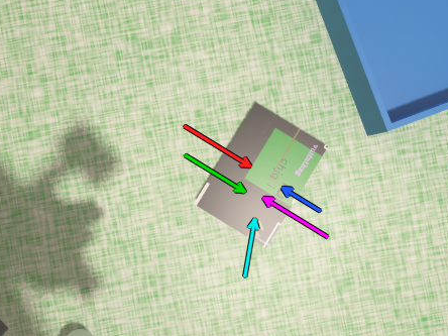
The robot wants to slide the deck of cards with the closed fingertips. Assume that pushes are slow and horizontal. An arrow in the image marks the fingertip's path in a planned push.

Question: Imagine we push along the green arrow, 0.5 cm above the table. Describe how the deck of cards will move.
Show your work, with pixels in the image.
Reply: The push goes from (185, 155) to (244, 191).
In the image, it goes mostly right.
The center of mass is at (260, 174).
The push's line passes below the center of mass.
Pushing right, below the center of mass, turns it counterclockwise.
Answer: It slides, and turns counterclockwise by about 25° (seen from above).
